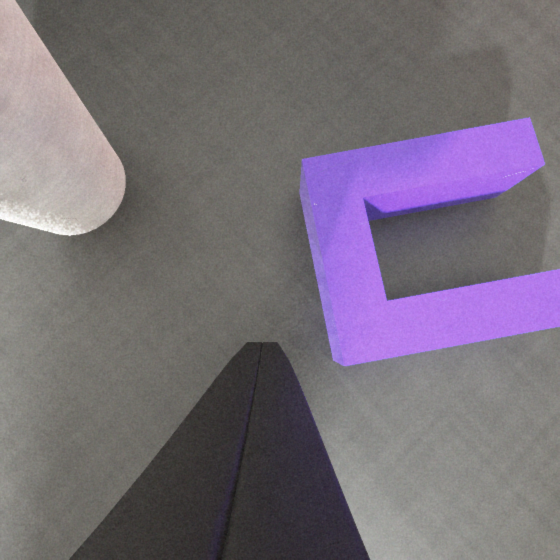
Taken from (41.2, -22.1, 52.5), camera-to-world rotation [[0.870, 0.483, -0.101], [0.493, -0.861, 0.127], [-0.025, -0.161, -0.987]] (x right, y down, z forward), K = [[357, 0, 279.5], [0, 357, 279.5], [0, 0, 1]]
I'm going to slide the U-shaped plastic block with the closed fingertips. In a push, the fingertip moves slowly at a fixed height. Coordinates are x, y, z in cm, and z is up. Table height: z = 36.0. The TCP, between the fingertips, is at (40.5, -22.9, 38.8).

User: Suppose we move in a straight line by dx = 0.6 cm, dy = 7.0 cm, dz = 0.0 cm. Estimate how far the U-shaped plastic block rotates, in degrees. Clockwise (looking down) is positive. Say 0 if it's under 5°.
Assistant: 18

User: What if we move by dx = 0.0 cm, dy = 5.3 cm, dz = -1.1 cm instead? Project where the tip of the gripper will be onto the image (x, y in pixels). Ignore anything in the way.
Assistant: (326, 237)

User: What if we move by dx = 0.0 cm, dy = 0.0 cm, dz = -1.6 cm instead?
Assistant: (264, 348)

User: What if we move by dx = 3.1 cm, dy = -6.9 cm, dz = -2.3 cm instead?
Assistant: (249, 533)

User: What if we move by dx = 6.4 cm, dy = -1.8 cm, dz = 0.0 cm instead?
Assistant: (393, 483)
